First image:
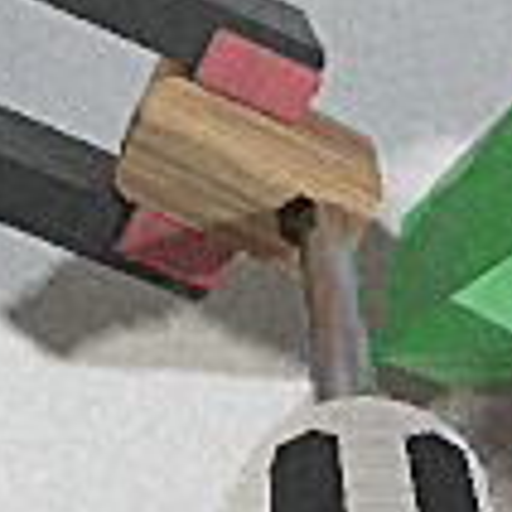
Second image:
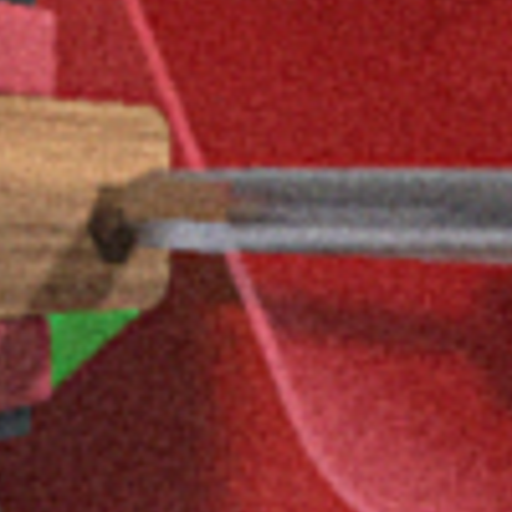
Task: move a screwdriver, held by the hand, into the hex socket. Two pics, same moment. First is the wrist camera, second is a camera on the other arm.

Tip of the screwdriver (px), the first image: (323, 221)
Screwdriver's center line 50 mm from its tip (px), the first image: (343, 390)
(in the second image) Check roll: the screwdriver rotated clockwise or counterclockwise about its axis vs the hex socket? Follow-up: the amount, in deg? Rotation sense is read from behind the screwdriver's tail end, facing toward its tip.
Counterclockwise, 17 degrees
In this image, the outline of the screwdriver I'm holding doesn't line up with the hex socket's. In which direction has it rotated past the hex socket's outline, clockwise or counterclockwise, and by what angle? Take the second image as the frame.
Counterclockwise, 17°.
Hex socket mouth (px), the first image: (301, 221)
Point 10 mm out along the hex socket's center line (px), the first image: (303, 248)
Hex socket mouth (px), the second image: (114, 224)
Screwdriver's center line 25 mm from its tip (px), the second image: (432, 215)
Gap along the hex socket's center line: 0.0009 m
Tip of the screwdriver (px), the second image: (140, 207)
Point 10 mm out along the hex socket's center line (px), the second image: (221, 226)
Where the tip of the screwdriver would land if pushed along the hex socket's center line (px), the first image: (323, 219)
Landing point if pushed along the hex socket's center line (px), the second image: (131, 207)
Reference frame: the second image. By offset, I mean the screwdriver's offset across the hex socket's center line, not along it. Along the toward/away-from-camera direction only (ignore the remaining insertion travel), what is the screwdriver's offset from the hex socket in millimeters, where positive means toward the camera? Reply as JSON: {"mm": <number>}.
{"mm": -2.2}
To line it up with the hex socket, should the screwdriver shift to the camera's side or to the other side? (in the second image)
the camera's side
